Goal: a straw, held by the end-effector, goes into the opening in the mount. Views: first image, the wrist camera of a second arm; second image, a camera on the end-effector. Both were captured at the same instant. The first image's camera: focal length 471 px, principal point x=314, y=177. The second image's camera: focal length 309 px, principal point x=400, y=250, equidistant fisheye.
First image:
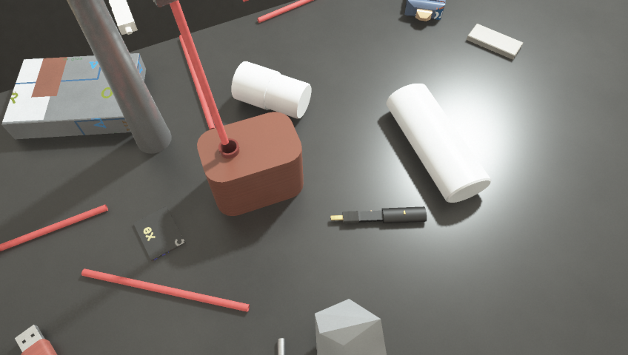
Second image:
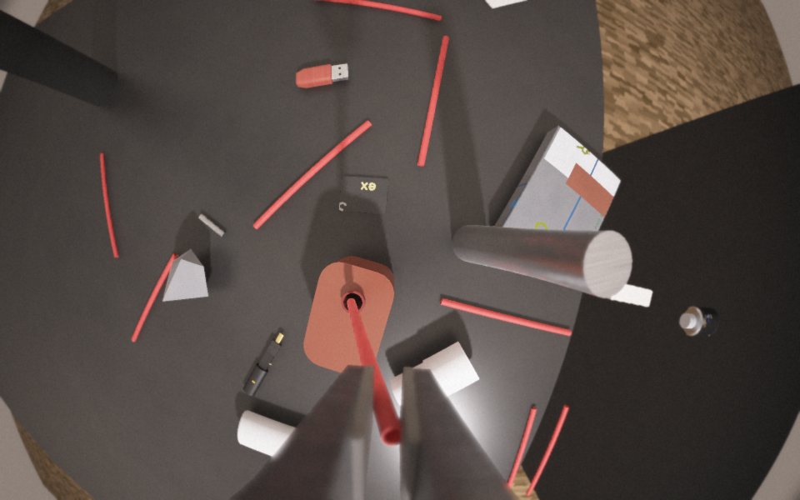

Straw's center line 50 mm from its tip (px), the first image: x=200, y=75
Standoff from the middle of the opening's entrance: 5.7 mm
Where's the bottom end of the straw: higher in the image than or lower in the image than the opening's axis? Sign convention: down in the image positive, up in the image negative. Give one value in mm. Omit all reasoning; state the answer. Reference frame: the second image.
-1.4
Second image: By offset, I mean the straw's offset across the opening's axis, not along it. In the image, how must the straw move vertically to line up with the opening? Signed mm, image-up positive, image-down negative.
-1.4 mm
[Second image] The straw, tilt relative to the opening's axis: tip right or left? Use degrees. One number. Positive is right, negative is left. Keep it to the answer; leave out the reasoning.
-12
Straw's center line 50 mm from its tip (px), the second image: x=360, y=334
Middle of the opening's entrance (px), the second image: x=352, y=302
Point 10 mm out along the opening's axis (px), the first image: x=225, y=137
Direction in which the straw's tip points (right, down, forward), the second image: [-0.22, -0.06, 0.97]
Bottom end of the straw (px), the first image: x=225, y=142
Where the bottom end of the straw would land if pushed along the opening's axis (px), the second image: x=352, y=300
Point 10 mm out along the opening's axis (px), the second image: x=350, y=307
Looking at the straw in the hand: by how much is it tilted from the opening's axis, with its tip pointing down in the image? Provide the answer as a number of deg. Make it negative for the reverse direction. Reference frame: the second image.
-1
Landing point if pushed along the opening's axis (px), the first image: x=226, y=147
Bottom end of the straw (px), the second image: x=351, y=302
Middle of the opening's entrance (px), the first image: x=228, y=146
